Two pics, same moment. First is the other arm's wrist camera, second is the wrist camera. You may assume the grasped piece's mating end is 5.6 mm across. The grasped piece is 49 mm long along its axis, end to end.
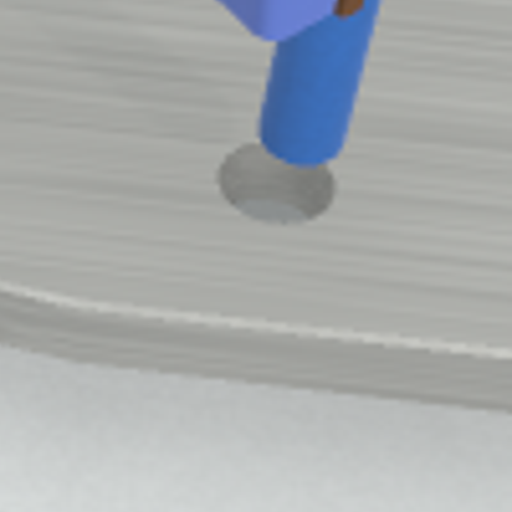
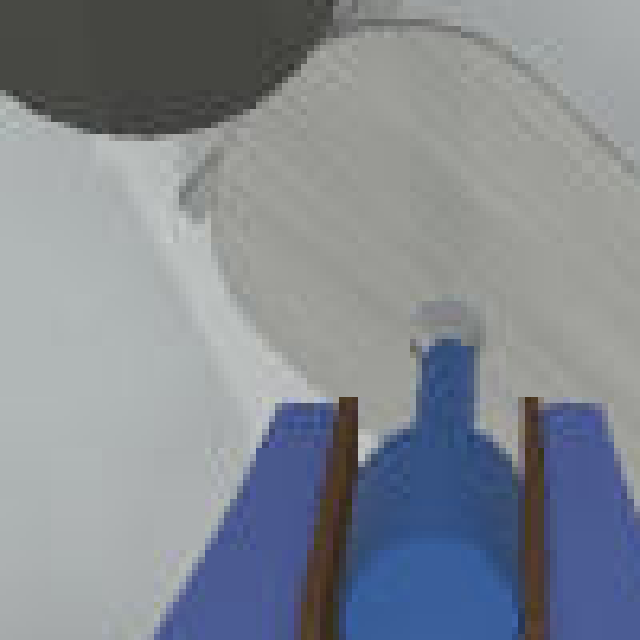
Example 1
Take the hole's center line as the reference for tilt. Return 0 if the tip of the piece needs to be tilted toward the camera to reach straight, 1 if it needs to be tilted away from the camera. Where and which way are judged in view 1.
0
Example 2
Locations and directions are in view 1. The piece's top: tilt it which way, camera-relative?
Away from the camera.
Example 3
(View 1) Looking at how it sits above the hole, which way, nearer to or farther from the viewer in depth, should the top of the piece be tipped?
Away from the viewer
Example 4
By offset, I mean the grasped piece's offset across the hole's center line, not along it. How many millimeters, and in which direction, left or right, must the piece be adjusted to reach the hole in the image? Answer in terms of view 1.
1 mm, left
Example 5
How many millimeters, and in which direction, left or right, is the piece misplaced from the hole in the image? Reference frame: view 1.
1 mm, right
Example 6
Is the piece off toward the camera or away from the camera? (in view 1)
toward the camera
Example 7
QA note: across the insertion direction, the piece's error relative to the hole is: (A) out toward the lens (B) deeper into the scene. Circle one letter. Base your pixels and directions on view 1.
A
